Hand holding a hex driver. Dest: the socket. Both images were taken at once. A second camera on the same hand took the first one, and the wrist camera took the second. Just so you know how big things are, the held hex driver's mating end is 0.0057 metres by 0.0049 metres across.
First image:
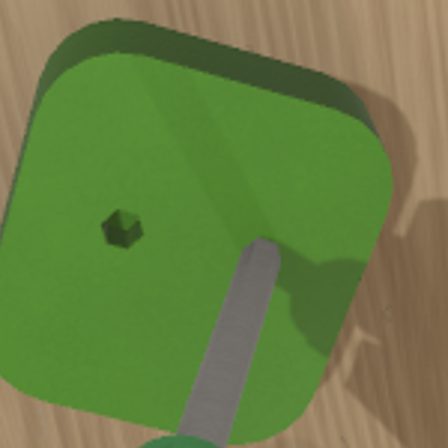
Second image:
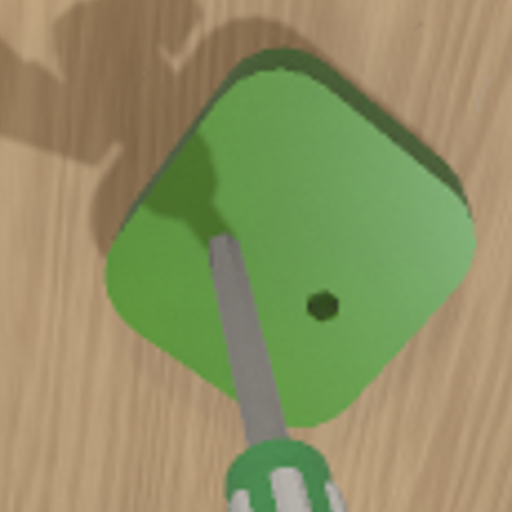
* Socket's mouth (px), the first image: (122, 229)
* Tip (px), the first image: (262, 255)
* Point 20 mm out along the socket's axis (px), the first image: (123, 292)
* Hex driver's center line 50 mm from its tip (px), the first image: (207, 422)
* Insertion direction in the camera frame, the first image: [-0.01, -0.53, 0.85]
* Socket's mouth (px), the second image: (322, 306)
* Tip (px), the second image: (223, 247)
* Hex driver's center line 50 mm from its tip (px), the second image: (261, 413)
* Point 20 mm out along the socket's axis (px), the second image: (321, 356)
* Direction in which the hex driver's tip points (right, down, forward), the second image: [-0.18, -0.61, 0.77]
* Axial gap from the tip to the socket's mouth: 0.7 mm
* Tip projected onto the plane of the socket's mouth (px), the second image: (223, 246)
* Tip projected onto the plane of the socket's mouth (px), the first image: (261, 253)

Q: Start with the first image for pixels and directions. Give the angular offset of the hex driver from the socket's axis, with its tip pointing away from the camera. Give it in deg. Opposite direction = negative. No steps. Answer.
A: 3

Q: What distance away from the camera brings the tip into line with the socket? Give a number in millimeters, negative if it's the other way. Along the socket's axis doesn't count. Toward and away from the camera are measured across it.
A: -6.0

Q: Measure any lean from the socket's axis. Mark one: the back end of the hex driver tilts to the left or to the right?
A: left

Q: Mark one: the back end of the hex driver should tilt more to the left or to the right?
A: right
